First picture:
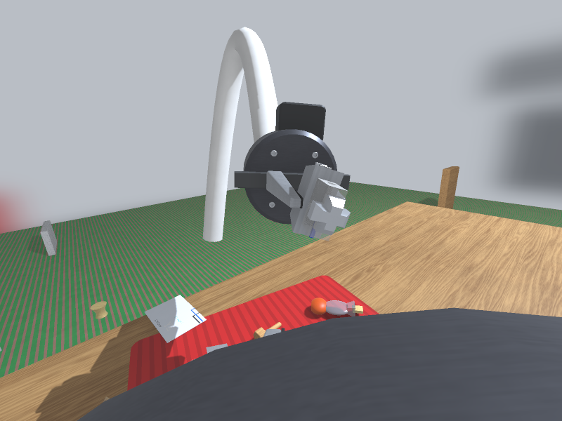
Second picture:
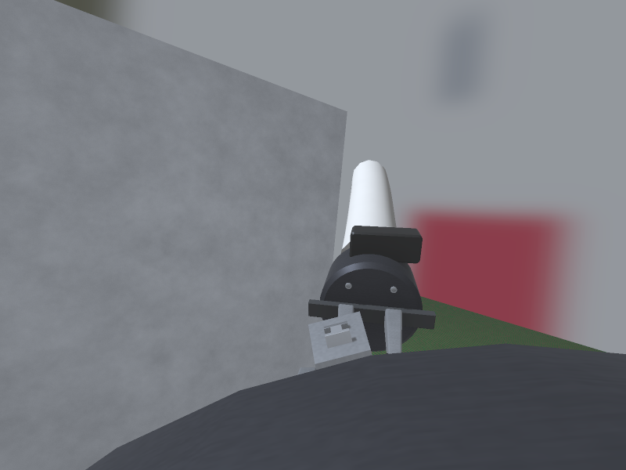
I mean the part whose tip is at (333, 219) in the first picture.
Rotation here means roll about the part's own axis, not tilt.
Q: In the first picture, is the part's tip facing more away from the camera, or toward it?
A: Toward
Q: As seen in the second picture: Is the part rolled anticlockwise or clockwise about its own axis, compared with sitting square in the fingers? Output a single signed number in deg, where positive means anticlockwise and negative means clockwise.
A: +14
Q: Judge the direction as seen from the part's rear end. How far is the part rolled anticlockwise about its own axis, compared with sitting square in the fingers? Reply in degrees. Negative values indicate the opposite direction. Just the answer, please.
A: +14
